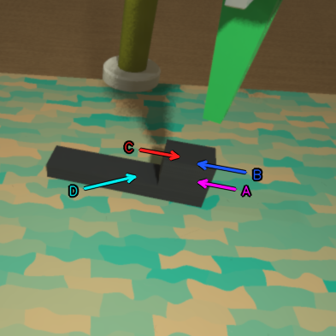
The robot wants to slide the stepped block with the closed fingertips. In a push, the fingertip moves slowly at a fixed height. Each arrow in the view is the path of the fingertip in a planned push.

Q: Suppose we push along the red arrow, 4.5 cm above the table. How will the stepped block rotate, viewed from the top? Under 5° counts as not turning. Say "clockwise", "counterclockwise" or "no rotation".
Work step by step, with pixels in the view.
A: The push goes from (140, 149) to (177, 156).
In the view, it goes mostly right.
The center of mass is at (145, 172). Projected to the push's height, it's at (149, 151).
The push's line passes through the center of mass.
Pushing right, through the center of mass, slides it with almost no turn.
Answer: no rotation
